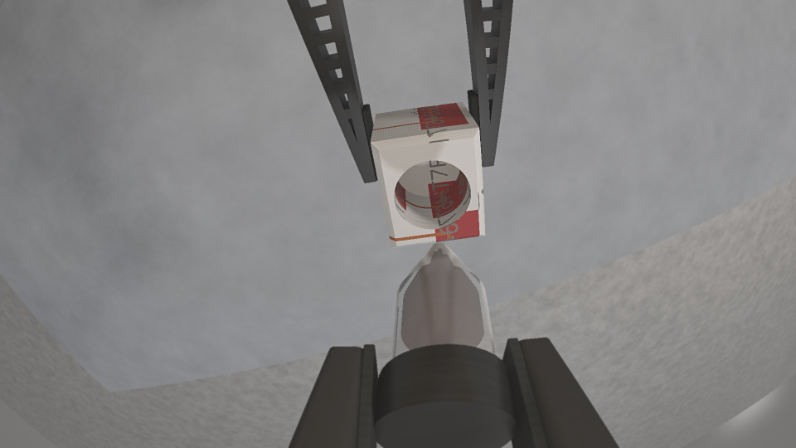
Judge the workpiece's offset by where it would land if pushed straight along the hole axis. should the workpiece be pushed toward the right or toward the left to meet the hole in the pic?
toward the right
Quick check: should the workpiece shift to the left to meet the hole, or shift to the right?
It should shift to the right.
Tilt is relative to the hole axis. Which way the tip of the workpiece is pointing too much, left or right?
It points too much to the right.
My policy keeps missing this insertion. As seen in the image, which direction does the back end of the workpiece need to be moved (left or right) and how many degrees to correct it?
Right, 3.7 degrees
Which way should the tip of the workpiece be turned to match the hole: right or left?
Left
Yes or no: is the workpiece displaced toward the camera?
No
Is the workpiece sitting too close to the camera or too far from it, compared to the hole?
Too far
